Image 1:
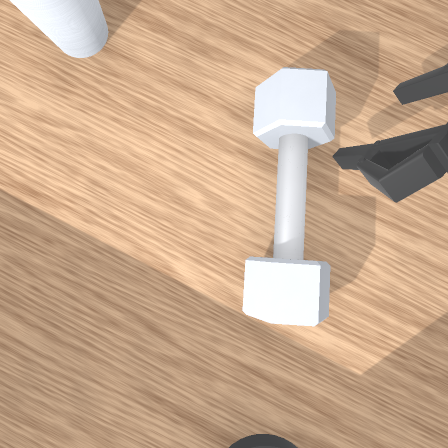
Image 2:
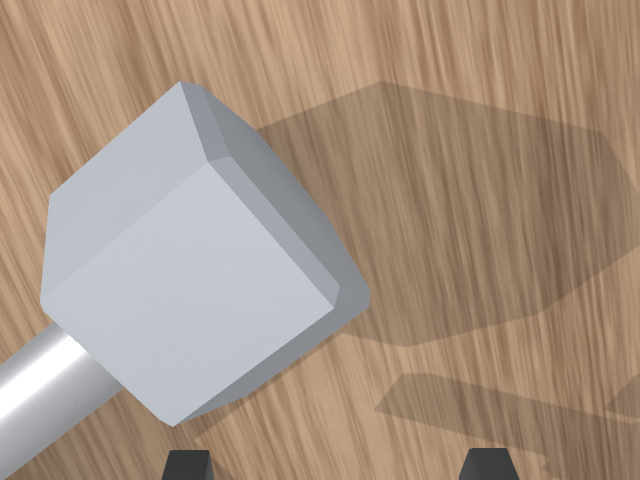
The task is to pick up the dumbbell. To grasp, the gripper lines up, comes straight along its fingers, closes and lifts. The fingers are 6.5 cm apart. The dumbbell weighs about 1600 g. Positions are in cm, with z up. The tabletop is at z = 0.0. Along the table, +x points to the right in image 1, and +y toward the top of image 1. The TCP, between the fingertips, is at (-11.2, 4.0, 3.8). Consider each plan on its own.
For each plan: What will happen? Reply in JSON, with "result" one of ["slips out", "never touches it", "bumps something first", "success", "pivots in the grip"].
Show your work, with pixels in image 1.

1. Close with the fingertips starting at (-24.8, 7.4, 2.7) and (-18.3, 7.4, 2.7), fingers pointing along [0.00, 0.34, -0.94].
Open fingertips: (206, 93) and (282, 92)
Their height above the table: 2.7 cm
Way in: a finger hits the dumbbell at (303, 95).
Answer: {"result": "bumps something first"}

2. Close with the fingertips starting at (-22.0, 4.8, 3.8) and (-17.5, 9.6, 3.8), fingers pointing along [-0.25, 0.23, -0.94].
Open fingertips: (240, 116) and (293, 60)
Their height above the table: 3.8 cm
Way in: clear.
The fingers overlap it by 2.6 cm from their tips.
They meet a corner or a slope.
That's too steep for friction to hold.
Answer: {"result": "slips out"}
